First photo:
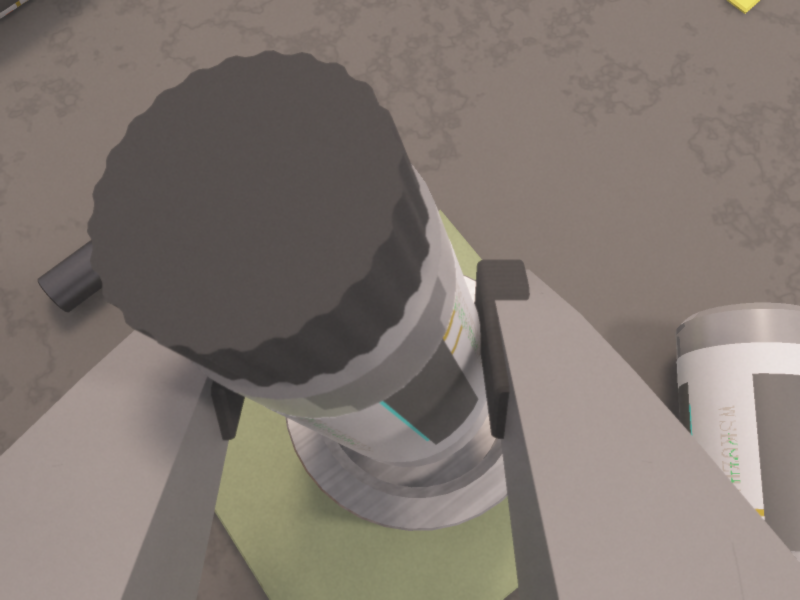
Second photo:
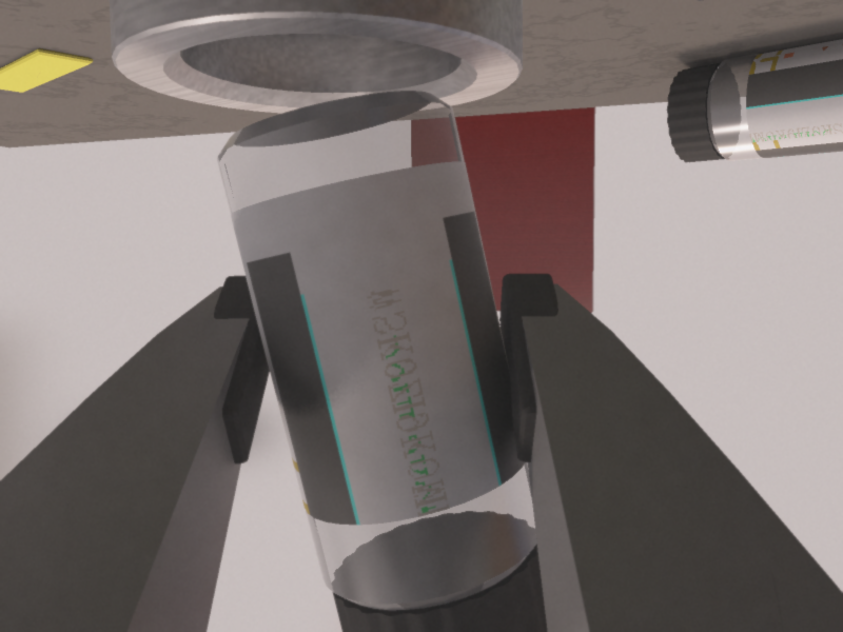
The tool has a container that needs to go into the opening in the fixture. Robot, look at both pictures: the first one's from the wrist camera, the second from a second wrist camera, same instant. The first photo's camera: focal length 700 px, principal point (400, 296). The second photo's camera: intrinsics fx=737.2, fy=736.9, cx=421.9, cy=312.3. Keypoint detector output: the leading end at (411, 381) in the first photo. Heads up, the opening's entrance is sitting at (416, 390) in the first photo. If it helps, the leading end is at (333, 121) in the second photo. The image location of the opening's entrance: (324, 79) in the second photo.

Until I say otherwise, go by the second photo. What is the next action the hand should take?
Swing the container's rear end 12 degrees left, pivoting on its leading end. Then push it straight in.
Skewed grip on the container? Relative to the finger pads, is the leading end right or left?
Left
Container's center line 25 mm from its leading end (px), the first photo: (377, 343)
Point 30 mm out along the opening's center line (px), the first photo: (418, 351)
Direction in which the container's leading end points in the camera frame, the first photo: [0.22, 0.34, 0.91]
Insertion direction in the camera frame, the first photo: [0.01, 0.32, 0.95]
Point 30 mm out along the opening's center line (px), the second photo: (328, 311)
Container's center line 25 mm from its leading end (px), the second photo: (376, 307)
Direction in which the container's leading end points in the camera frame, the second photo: [-0.22, -0.97, -0.11]
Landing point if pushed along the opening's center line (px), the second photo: (332, 80)
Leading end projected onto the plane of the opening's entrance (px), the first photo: (411, 386)
